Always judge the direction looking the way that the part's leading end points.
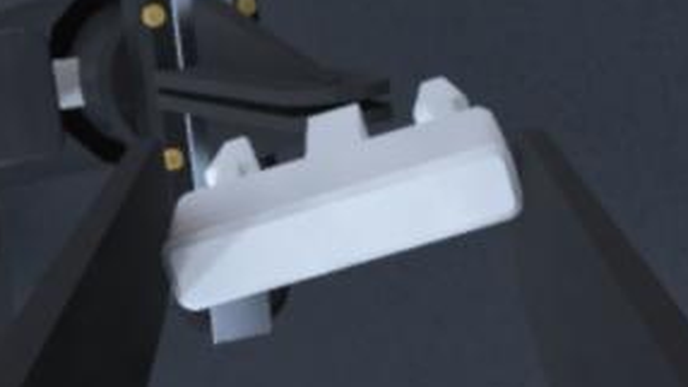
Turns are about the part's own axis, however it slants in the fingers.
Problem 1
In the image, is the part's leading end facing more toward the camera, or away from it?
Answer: away
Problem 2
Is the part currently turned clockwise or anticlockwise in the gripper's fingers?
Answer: anticlockwise
